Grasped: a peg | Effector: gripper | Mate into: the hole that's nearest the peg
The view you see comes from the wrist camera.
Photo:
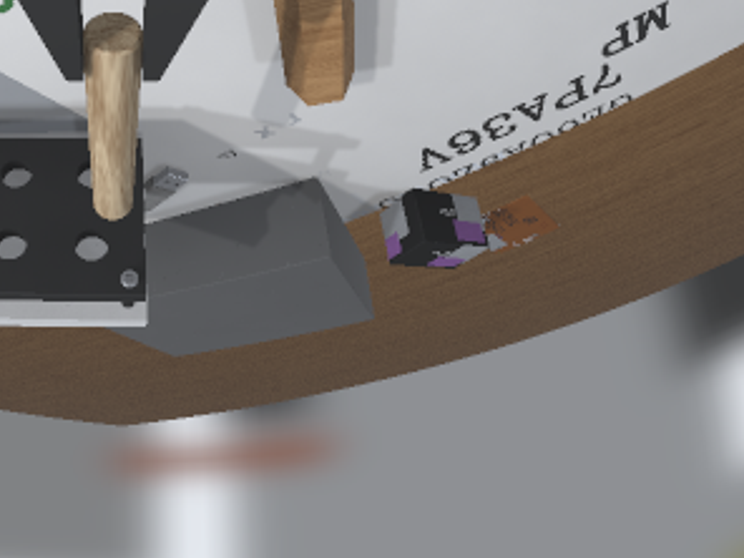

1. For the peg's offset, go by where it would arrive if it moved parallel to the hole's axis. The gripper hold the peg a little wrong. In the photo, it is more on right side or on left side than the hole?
Right side
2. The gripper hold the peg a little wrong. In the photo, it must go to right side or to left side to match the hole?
Left side
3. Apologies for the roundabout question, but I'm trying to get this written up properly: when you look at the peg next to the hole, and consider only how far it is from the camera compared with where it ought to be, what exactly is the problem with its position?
It's too close to the camera
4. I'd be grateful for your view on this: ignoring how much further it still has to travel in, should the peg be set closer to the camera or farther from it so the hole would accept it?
farther
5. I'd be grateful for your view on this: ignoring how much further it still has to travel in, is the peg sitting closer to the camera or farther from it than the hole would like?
closer
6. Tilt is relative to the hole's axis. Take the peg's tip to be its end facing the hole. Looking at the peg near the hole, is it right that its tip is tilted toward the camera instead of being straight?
No
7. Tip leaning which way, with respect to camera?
Away from the camera.
